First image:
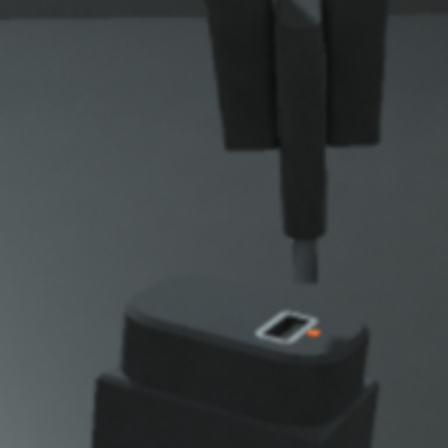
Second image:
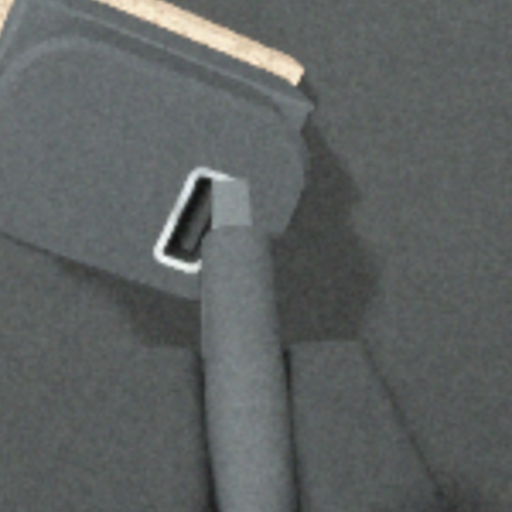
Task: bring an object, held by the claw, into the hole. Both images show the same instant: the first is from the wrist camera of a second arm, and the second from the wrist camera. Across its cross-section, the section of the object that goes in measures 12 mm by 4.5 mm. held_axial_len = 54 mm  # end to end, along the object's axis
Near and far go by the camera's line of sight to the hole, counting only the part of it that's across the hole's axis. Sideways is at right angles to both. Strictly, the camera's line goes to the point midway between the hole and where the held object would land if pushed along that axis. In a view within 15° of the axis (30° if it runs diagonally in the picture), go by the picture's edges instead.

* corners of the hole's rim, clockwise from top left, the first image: (260,334), (287,314), (312,320), (286,341)
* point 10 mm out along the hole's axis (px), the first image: (292,277)
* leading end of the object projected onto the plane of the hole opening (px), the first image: (298,318)
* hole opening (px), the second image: (197,220)

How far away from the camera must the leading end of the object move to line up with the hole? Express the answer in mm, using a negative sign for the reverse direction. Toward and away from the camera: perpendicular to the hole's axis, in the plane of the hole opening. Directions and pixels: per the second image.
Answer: +4
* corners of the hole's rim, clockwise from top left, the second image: (199,173), (234,186), (195,266), (160,254)
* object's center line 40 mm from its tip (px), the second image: (247,479)
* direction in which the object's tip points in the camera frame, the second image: [0.00, -0.50, 0.86]

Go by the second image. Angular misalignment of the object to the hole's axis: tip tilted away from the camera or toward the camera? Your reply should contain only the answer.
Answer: toward

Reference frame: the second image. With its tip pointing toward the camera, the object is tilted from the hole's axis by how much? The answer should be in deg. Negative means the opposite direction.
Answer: +13
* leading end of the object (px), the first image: (304,265)
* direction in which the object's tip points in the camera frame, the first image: [0.03, 0.82, 0.57]
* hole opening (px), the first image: (286,327)
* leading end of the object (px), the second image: (229,215)
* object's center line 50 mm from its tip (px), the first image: (299,26)
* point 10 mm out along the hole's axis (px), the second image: (209,251)

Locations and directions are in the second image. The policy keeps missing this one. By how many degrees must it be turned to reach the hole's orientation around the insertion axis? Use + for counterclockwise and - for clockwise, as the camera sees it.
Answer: -27°

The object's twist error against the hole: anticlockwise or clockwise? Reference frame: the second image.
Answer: The twist error is anticlockwise.
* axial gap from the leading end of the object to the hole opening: 11 mm

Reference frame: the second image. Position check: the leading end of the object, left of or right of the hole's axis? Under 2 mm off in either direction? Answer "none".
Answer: right

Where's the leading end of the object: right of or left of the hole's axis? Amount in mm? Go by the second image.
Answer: right, 4 mm
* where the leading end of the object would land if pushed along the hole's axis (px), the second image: (213,185)

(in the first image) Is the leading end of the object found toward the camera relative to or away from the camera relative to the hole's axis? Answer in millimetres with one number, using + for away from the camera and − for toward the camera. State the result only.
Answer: +5

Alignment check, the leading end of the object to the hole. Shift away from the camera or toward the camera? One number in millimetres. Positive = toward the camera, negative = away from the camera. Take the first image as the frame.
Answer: +5
